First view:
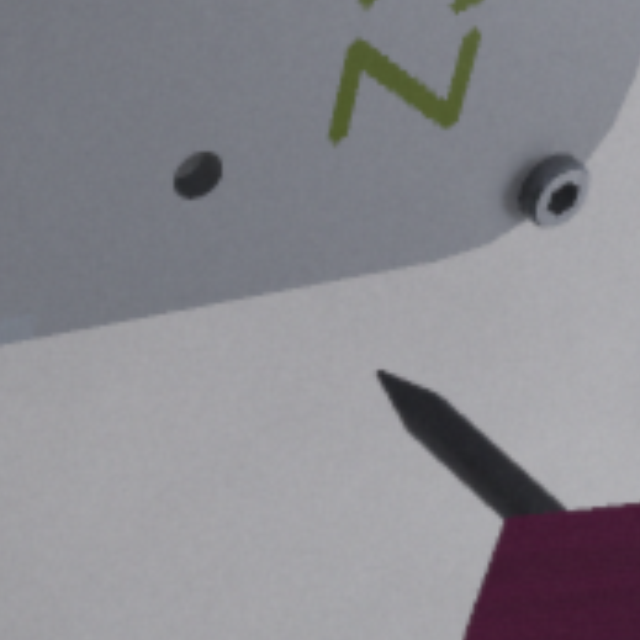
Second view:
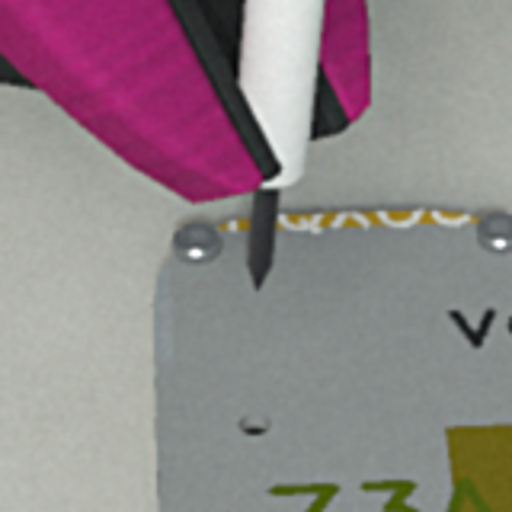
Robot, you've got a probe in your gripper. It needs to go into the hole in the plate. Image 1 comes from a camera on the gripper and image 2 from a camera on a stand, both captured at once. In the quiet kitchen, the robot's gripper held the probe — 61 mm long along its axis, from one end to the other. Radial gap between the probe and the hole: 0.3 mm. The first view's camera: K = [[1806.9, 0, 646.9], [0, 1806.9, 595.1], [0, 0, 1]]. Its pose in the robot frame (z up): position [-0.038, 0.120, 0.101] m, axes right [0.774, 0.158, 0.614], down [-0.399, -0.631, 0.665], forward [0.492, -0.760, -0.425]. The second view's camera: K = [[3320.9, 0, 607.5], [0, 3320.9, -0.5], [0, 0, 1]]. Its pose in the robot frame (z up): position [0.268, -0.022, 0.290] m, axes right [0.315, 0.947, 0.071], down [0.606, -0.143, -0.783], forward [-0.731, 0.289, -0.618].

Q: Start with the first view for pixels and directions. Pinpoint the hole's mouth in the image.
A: (198, 175)
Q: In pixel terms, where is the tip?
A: (378, 372)
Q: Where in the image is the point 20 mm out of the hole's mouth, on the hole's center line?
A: (366, 363)
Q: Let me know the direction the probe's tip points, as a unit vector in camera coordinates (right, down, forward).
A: [-0.67, -0.61, 0.42]
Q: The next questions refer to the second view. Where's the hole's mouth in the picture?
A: (254, 423)
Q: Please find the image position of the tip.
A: (257, 289)
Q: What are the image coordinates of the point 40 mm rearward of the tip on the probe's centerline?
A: (283, 21)
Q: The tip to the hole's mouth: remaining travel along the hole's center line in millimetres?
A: 21.1 mm
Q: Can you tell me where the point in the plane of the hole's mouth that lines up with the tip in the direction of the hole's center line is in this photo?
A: (256, 424)
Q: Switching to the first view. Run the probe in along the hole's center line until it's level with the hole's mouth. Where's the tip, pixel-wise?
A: (200, 173)
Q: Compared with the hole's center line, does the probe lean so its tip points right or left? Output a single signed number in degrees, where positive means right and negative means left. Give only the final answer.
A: -5
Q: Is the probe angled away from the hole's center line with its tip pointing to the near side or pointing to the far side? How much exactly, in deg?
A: 0°
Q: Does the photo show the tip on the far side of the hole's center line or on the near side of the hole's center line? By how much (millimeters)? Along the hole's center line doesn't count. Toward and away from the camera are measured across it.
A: 0.0 mm
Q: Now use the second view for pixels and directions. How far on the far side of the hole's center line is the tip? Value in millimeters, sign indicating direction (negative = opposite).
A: -0.1
